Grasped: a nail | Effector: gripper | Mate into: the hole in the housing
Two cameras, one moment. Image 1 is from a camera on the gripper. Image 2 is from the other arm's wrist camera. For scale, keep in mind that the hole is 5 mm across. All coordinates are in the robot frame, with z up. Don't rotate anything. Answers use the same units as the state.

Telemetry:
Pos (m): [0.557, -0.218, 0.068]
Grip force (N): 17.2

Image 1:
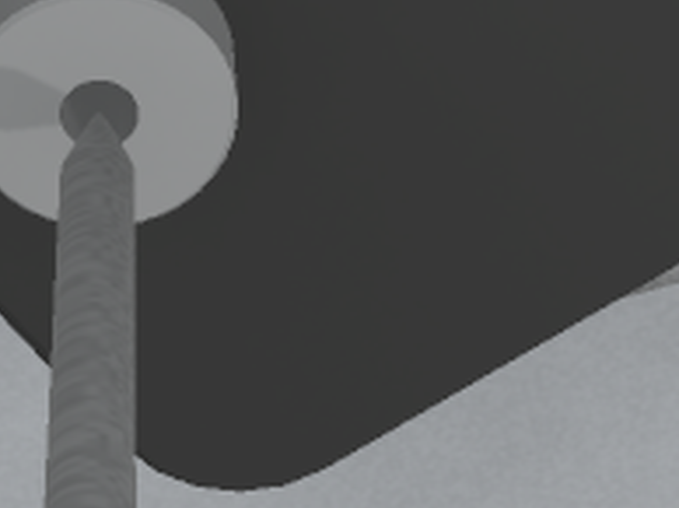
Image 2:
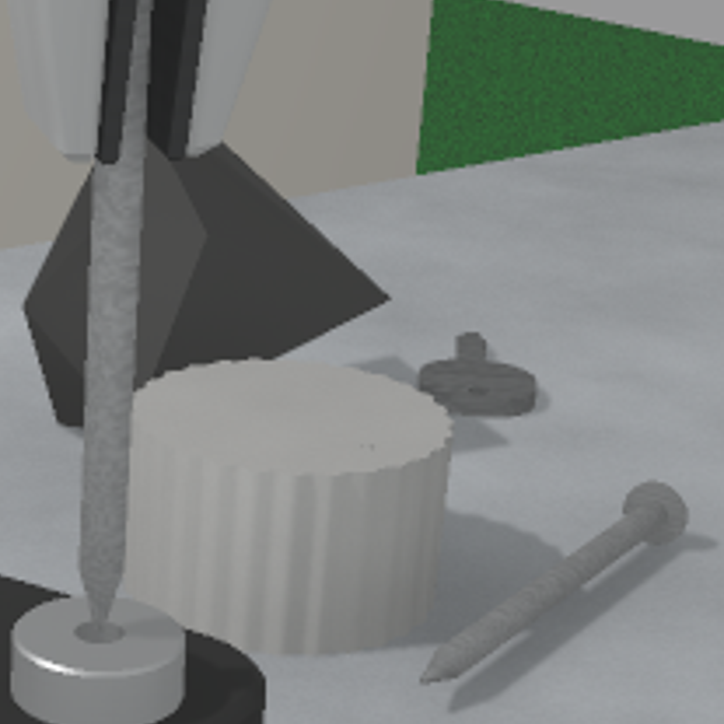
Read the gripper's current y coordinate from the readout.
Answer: -0.218 m

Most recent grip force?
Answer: 17.2 N

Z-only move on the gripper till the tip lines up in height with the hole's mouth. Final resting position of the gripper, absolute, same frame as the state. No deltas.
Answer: [0.557, -0.218, 0.068]
